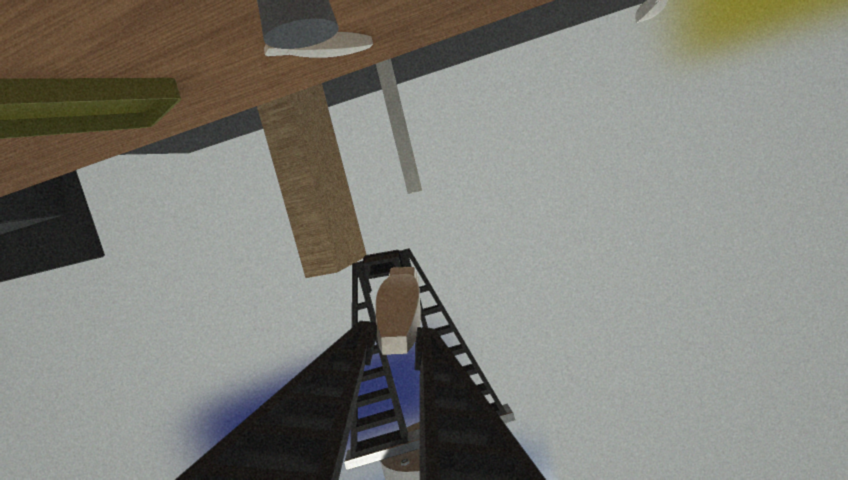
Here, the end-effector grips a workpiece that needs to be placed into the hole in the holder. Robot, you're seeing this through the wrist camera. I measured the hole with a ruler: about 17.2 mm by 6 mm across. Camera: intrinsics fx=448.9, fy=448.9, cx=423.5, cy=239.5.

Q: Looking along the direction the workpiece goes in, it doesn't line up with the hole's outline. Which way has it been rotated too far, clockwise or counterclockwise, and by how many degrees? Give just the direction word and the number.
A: clockwise 7
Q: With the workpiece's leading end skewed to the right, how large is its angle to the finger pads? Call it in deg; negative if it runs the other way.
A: 0
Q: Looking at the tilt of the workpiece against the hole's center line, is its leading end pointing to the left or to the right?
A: Right
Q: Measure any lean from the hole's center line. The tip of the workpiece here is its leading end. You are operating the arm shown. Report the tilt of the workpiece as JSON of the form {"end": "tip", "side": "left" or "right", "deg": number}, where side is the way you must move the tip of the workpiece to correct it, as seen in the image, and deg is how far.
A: {"end": "tip", "side": "left", "deg": 3}
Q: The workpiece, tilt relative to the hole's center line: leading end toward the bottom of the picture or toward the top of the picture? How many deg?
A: 6 degrees up
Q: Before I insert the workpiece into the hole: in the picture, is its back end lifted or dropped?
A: Dropped
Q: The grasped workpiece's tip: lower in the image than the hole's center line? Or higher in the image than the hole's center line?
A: Higher
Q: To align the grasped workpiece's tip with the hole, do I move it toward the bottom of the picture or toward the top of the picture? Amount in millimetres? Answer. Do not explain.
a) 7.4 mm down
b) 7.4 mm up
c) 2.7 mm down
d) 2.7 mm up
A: c
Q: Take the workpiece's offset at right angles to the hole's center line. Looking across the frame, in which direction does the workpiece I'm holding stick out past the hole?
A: To the right.
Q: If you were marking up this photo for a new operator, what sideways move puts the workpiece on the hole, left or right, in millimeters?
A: Left, 11.6 mm
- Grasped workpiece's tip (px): (403, 271)
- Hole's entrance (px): (382, 268)
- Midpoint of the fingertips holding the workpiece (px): (396, 333)
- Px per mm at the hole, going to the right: 1.7
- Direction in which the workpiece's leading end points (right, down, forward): [-0.01, -0.23, 0.97]
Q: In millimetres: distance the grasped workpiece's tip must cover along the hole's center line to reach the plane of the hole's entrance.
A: Unclear from nearly end-on: probably 18 to 45 mm. A side view would help.
